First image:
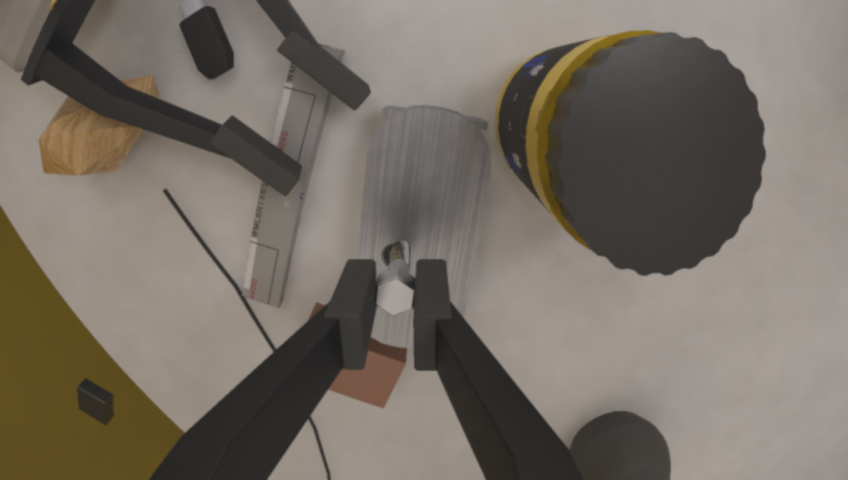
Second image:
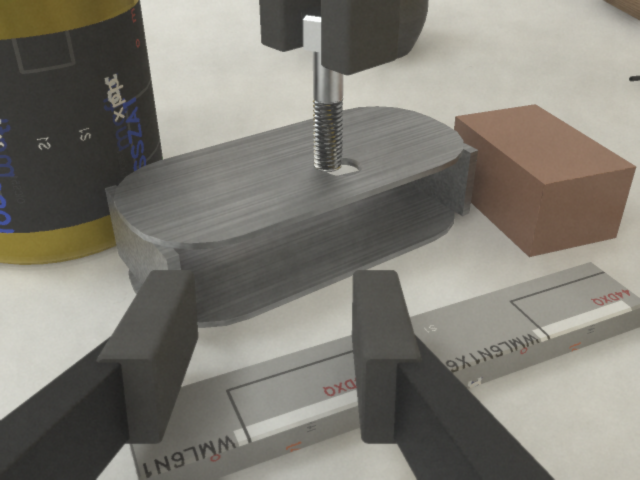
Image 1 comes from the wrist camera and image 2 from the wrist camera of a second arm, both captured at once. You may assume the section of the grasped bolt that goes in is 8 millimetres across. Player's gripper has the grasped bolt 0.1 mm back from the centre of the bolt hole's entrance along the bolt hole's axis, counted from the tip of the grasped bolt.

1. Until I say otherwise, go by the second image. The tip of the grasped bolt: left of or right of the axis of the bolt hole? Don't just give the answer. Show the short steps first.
Leading end at [327, 165], bolt hole at [342, 166]
Gap along the axis ≈ 0.1 mm
Pushed straight in, it lands at [327, 166]
Its miss has a component of 15.0 px left
Scale that way ≈ 3.68 px/mm
Offset = 15.0 / 3.68 = 4.1 mm
Answer: left
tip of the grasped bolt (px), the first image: [401, 249]
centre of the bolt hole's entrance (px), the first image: [394, 256]
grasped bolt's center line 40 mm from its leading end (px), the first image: [395, 295]
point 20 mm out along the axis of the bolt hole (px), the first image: [390, 277]
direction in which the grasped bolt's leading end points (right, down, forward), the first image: [0.00, -0.34, 0.94]
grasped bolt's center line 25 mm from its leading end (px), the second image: [328, 76]
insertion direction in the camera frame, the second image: [0.00, 0.84, 0.55]
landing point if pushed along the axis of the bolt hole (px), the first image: [401, 249]
